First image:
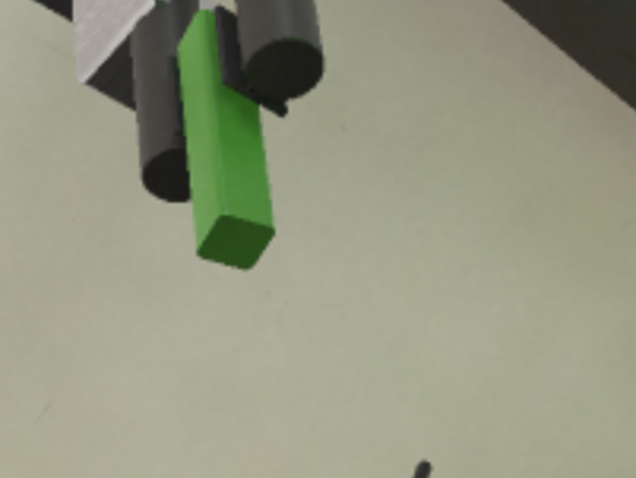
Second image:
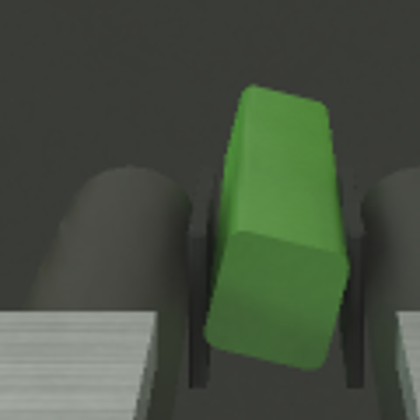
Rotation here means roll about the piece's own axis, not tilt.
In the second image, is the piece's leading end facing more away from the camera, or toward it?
away
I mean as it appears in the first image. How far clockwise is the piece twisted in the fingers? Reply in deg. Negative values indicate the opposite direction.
-14.2
